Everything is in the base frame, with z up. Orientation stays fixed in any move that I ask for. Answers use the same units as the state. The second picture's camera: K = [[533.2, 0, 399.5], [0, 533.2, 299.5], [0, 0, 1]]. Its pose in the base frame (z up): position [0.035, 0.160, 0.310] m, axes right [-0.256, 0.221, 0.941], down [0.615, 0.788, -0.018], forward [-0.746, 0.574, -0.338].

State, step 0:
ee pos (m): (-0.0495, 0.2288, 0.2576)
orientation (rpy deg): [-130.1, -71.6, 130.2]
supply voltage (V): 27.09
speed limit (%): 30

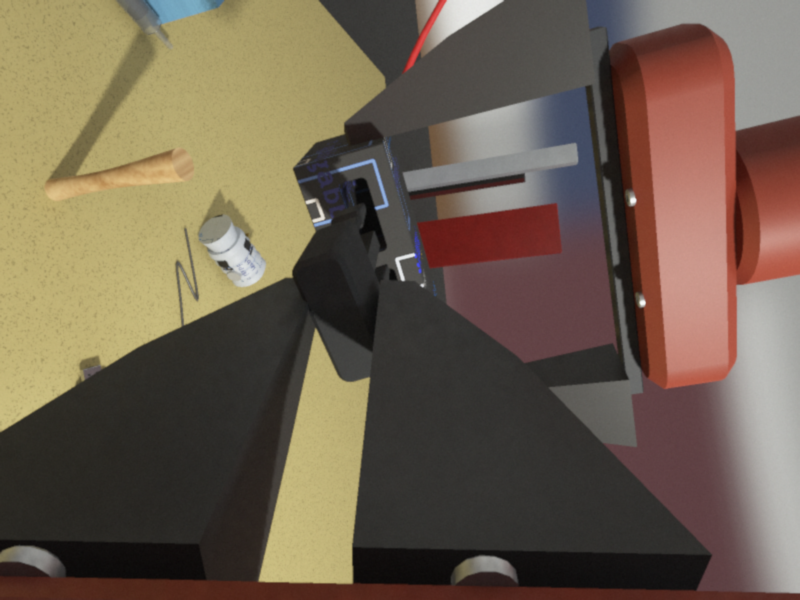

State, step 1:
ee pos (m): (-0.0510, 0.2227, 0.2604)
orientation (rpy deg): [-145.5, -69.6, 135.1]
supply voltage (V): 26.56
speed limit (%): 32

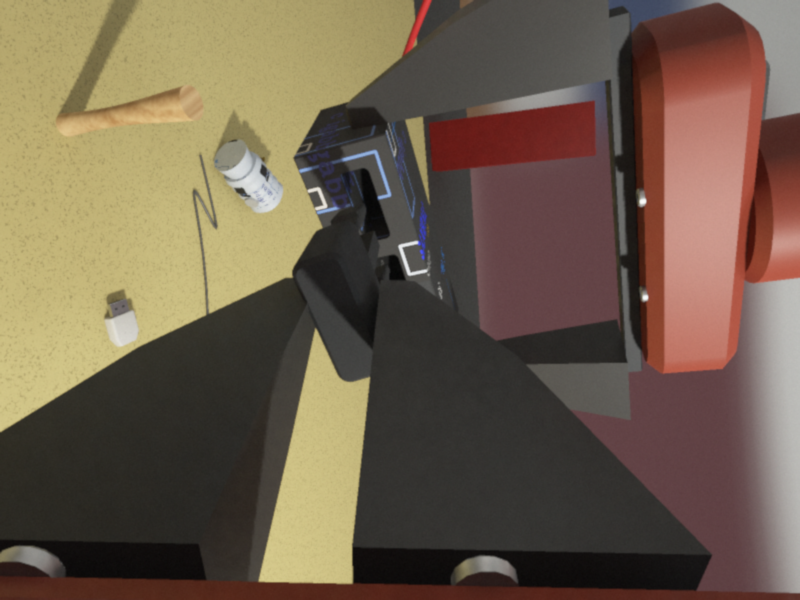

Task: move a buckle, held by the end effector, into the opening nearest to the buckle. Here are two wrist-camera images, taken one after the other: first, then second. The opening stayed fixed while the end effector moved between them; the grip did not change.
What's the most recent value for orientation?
[-145.5, -69.6, 135.1]
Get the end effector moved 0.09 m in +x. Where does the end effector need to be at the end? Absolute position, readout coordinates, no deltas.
(0.0390, 0.2227, 0.2604)
